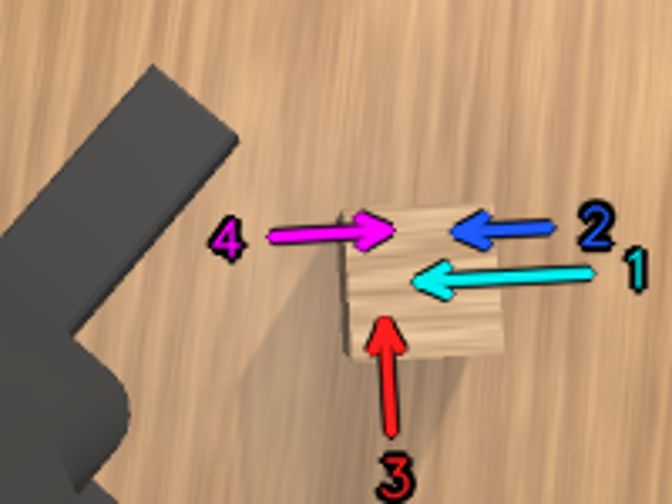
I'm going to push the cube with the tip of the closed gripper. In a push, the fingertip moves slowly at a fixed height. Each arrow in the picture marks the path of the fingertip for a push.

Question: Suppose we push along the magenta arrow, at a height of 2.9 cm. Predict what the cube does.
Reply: It slides, and turns clockwise by about 30° (seen from above).
